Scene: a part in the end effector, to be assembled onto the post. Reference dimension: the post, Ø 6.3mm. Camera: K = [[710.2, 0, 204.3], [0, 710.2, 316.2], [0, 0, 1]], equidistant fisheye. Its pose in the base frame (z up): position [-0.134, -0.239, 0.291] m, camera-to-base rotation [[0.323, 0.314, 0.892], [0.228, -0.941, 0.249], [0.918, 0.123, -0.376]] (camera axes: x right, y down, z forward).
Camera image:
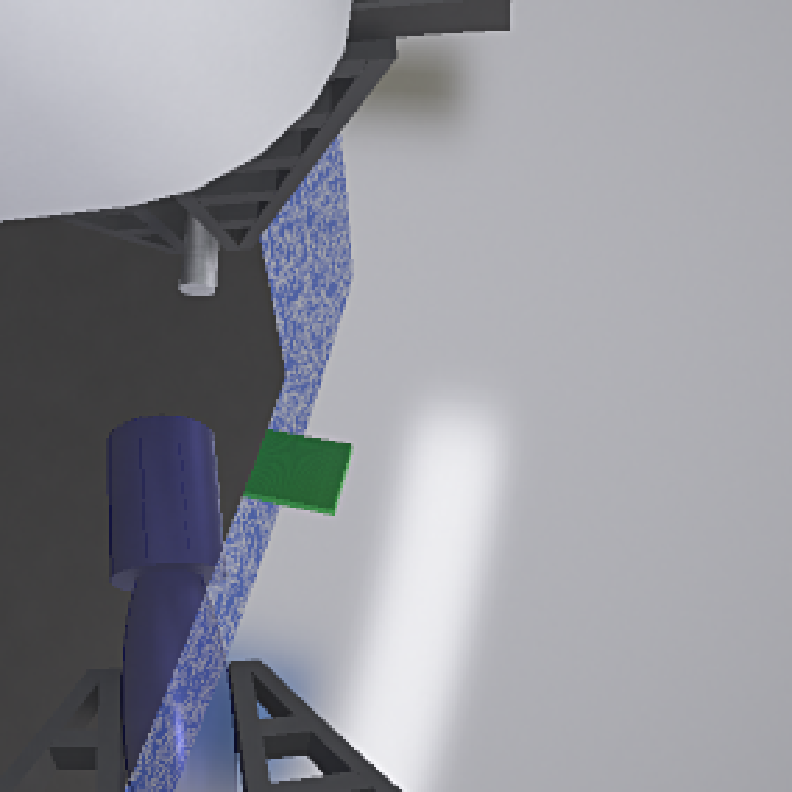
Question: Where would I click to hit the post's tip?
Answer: (197, 289)
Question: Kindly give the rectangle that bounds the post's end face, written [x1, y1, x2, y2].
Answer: [179, 283, 215, 295]
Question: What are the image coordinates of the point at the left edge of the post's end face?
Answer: (179, 288)
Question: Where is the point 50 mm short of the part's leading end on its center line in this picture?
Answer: (179, 738)
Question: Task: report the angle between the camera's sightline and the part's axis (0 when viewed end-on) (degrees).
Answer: 63.0°
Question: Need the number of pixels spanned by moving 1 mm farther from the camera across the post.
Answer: 1.9
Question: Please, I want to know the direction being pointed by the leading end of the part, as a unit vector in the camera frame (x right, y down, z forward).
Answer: [-0.08, -0.80, 0.60]
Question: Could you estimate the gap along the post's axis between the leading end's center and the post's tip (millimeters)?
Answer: 26.7 mm
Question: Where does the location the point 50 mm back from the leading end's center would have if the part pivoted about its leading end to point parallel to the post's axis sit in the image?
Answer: (136, 726)
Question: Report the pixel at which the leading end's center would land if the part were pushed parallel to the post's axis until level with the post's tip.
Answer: (174, 292)
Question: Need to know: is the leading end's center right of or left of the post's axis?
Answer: left
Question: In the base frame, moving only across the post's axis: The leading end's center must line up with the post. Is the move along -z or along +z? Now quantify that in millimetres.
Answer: +z, 4.8 mm
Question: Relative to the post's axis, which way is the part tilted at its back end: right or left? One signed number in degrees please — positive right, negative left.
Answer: 7.6
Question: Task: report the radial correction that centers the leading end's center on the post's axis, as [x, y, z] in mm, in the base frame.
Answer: [-1.0, 0.8, 4.8]
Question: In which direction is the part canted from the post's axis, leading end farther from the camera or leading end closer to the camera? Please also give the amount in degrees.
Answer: farther, 19.4°
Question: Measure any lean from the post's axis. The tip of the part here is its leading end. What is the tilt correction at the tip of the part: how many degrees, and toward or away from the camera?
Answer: 19.4° toward the camera
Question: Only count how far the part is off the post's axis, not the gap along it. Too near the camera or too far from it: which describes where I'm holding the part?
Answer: Too far from it.
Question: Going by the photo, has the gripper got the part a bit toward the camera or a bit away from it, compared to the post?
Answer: A bit away from the camera, 2.7 mm.
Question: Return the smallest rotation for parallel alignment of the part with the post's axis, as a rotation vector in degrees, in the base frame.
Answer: [14, 2, 15]
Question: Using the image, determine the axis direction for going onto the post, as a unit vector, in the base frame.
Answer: [0.00, 0.99, -0.16]
